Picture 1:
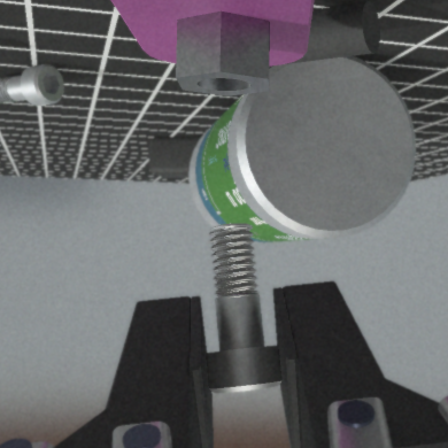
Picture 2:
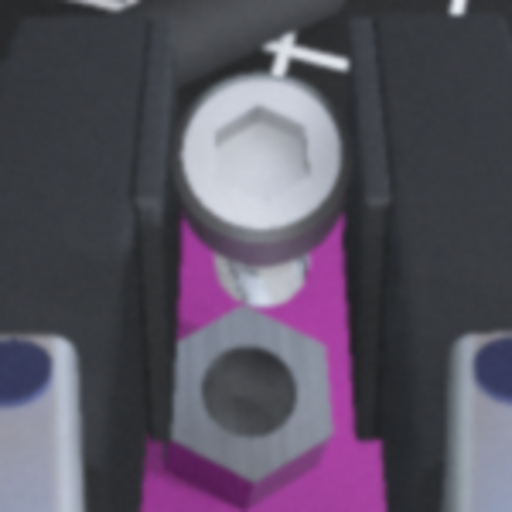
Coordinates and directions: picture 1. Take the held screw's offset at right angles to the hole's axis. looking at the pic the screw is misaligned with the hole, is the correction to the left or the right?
to the left

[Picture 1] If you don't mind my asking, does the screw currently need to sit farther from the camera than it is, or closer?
closer

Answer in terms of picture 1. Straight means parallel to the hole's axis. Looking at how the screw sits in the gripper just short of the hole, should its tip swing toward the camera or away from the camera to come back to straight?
Its tip should swing 8° toward the camera.

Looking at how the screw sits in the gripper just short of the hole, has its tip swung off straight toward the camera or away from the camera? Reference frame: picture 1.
Its tip has swung 8° away from the camera.

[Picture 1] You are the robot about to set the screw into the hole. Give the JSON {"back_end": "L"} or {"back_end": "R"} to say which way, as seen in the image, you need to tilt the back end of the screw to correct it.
{"back_end": "L"}

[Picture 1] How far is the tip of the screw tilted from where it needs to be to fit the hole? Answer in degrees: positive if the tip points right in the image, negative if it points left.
-7°

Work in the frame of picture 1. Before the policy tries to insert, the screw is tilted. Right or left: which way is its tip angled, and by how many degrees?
Left, 7 degrees
